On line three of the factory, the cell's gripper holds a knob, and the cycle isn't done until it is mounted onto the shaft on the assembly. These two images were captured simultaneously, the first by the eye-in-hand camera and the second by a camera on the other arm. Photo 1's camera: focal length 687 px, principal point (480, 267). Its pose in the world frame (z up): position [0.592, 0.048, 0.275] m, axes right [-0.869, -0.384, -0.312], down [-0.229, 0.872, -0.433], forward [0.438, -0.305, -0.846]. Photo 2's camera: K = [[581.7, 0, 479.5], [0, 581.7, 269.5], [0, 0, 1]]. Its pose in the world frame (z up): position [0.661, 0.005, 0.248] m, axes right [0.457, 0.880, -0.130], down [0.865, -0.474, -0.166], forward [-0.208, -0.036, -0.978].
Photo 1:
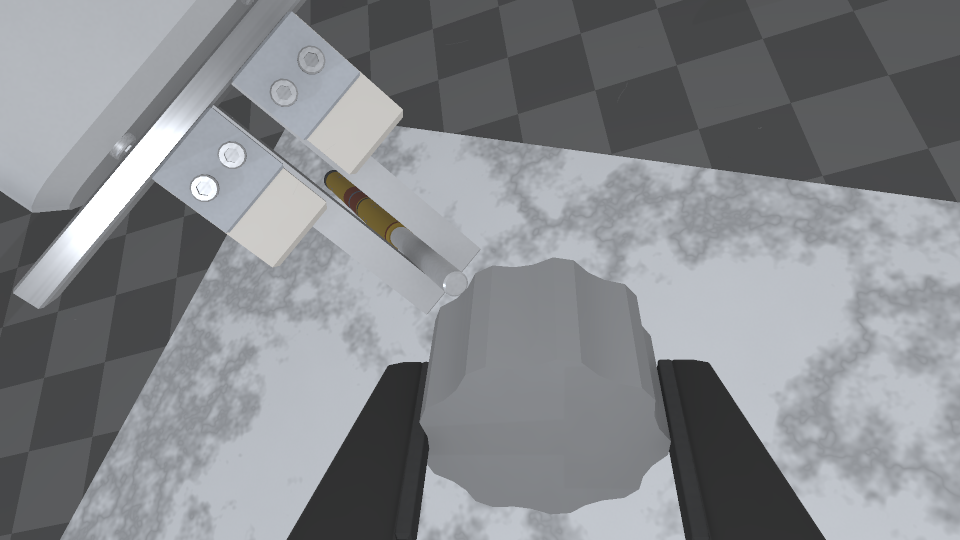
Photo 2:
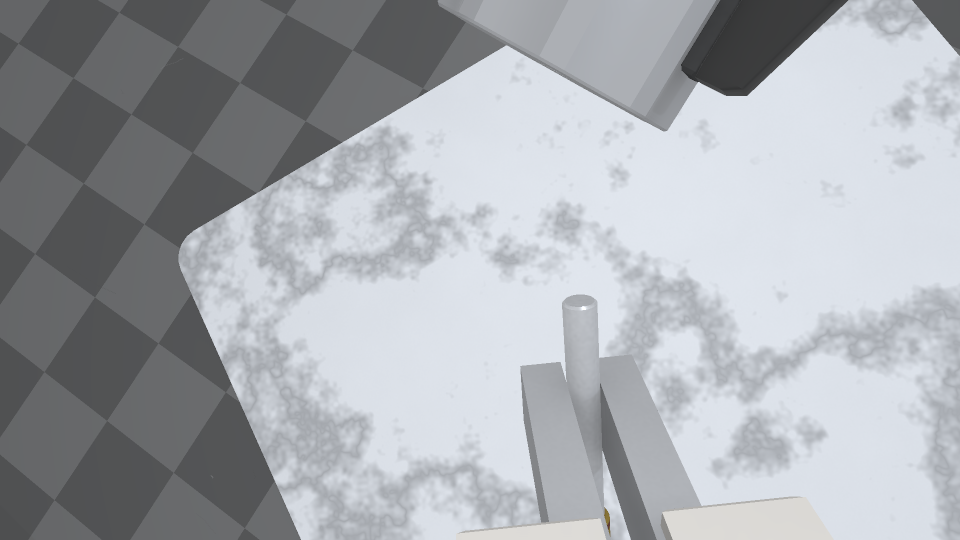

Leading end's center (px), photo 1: (540, 340)
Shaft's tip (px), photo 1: (456, 284)
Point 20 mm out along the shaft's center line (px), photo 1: (497, 319)
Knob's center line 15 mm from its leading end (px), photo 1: (542, 418)
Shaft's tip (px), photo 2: (579, 300)
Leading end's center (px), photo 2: (552, 69)
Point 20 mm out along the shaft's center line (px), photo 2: (573, 164)
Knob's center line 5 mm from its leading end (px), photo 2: (572, 32)
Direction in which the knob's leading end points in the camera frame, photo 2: [-0.46, 0.82, 0.33]
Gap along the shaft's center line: 32.3 mm
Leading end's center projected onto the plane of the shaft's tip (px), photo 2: (565, 299)
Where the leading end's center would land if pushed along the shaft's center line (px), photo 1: (465, 279)

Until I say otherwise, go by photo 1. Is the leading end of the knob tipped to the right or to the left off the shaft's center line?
Right

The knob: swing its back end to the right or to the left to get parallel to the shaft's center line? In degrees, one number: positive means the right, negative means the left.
24

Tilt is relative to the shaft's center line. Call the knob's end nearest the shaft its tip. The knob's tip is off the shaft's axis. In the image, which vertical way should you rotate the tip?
Down

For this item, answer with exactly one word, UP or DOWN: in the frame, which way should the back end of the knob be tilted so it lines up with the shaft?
UP

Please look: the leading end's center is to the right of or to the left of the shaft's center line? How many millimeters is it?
Right, 2.0 mm

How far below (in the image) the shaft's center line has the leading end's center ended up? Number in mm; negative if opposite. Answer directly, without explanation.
-0.8

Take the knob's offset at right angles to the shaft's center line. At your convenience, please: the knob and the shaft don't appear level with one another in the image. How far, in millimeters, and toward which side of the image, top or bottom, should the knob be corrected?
Toward the bottom, 0.8 mm

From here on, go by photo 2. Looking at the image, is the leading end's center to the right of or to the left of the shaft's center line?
Left

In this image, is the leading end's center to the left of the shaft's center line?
Yes
